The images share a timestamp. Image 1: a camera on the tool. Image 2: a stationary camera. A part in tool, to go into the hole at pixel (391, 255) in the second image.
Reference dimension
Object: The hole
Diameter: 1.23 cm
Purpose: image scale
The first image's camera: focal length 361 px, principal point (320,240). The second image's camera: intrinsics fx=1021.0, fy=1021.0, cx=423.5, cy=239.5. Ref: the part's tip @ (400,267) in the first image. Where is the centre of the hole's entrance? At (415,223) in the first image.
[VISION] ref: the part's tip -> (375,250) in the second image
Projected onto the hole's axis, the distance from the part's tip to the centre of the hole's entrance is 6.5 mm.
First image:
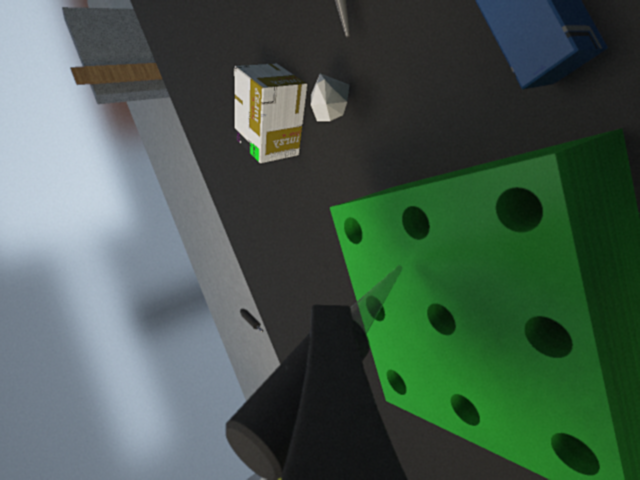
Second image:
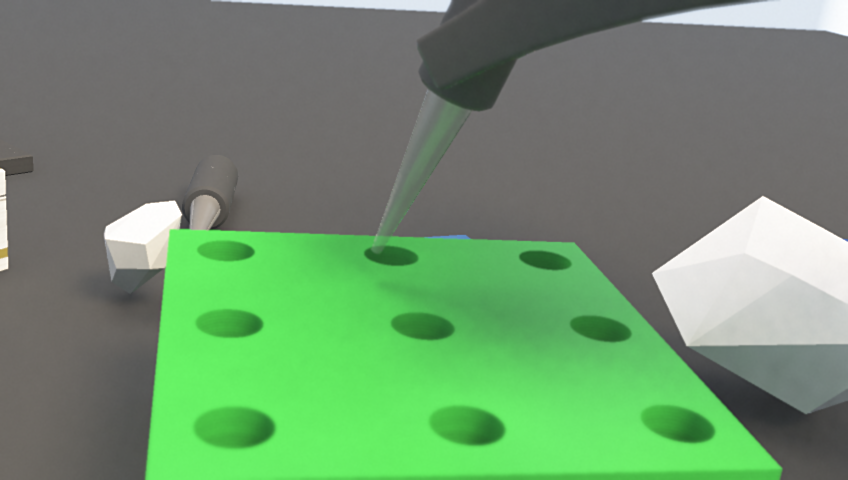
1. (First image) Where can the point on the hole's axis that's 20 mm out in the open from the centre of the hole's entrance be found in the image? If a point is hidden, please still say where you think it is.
(373,240)
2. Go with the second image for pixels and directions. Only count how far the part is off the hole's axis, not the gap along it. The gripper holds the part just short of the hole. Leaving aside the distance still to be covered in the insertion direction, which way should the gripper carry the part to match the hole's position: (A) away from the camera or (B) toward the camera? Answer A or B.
A
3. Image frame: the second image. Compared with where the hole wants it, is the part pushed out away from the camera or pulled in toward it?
Pulled in
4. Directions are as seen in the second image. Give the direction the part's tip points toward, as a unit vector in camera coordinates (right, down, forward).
[-0.41, 0.80, 0.43]
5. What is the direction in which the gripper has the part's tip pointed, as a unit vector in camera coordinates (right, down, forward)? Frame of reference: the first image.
[0.56, -0.44, 0.70]
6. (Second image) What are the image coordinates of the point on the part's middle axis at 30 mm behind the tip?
(436,126)
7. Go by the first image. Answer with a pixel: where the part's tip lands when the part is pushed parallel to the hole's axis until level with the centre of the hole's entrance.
(412,261)
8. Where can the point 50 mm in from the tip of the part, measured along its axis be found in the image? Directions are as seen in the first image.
(322,363)
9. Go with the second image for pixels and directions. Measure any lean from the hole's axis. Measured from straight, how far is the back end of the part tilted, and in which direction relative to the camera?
8°, toward the camera
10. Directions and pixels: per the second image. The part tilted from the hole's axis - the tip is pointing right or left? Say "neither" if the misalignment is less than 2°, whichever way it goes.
left
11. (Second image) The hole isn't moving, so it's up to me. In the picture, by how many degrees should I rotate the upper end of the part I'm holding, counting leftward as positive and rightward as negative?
18°
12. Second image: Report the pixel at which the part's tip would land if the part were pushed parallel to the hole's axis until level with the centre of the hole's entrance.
(373,279)
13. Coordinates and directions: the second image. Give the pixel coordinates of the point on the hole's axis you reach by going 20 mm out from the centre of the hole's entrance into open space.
(400,169)
